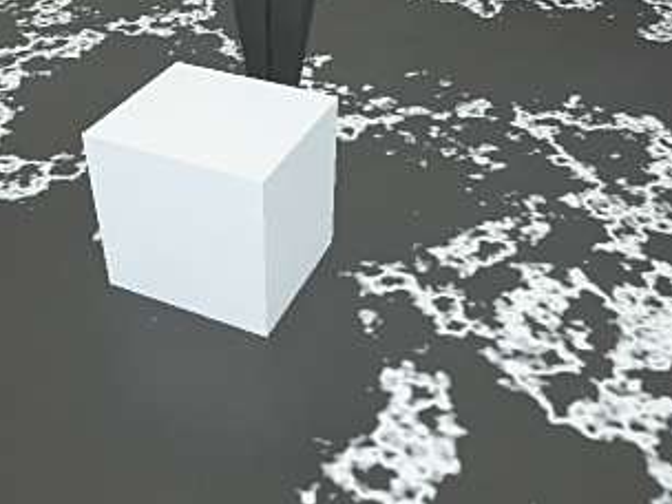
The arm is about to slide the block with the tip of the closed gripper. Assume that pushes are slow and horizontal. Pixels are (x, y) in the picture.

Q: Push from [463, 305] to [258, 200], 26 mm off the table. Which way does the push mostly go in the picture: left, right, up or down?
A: left

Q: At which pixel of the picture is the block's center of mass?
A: [219, 193]

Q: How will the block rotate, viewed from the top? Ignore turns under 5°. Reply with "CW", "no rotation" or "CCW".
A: no rotation
